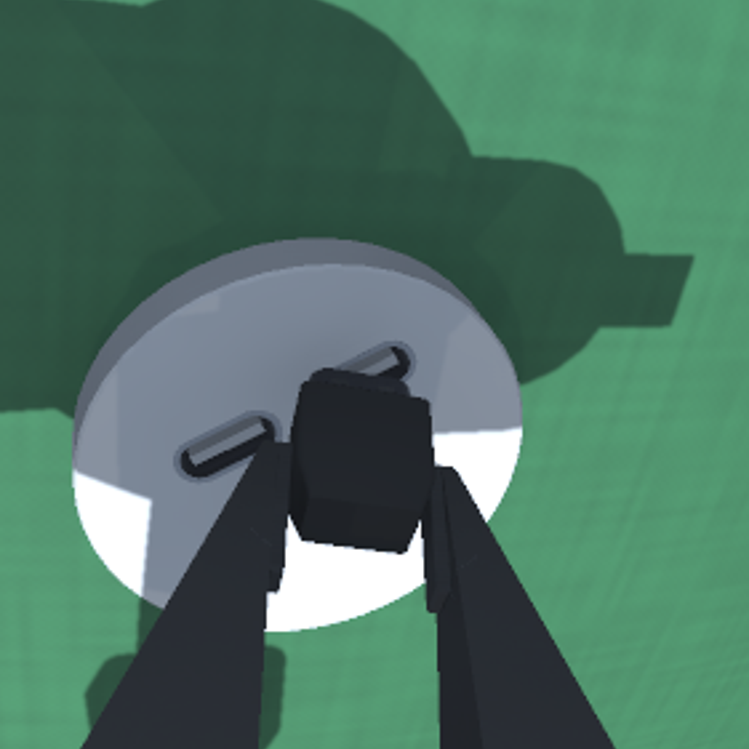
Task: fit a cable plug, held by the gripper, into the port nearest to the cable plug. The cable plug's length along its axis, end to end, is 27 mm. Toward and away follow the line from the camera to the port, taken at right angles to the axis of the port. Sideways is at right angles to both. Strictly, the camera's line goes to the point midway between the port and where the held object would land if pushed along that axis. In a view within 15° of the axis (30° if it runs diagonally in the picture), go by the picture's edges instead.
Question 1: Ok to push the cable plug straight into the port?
Not yet. Tilt the cable plug's back end 16 degrees right, pivoting on its tip. Roll it 34 degrees counterclockwise, as seen from its back end. Shift the cable plug 0.9 mm right and 1.0 mm away from the camera. Then guide it straight in.
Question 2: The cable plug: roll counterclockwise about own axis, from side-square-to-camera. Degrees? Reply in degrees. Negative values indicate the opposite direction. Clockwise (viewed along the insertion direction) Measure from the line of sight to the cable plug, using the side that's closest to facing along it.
-12
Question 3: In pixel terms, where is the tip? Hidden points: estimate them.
[359, 388]
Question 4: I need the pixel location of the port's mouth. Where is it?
[361, 379]
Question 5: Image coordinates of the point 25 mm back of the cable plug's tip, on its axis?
[359, 512]
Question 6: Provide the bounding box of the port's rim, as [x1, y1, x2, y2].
[313, 347, 409, 411]
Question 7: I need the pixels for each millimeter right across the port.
6.6
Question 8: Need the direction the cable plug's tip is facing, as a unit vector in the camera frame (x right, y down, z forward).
[0.00, -0.50, 0.86]
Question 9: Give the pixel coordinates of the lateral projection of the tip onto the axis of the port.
[367, 390]
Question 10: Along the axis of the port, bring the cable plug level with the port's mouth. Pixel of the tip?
[353, 377]
